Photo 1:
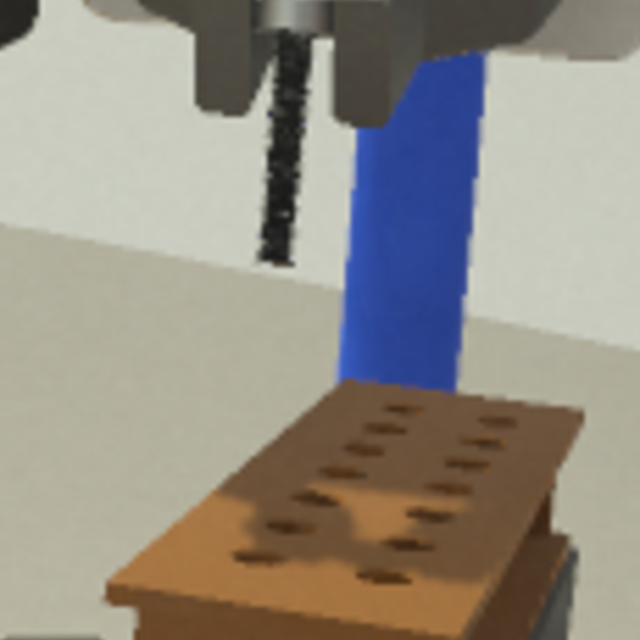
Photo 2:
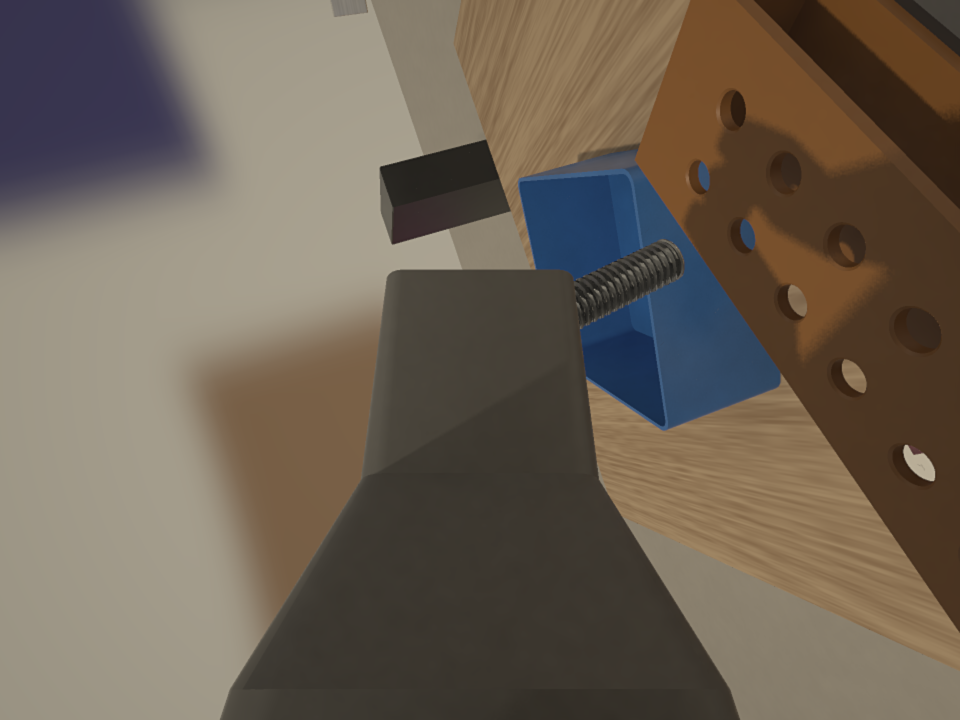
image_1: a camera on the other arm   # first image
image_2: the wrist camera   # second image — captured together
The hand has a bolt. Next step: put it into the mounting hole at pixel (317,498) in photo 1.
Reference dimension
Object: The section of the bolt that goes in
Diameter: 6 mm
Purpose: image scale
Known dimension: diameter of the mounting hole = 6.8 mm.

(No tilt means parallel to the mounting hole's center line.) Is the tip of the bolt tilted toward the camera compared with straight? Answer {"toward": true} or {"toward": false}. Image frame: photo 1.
{"toward": true}
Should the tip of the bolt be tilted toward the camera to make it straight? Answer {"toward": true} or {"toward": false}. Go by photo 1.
{"toward": false}
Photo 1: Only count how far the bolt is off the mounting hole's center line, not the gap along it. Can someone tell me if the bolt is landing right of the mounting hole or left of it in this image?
It's landing left of it.
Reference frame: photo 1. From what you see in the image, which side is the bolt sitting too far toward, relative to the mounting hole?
The left
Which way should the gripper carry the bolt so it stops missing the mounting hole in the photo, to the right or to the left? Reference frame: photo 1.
It should carry it to the right.
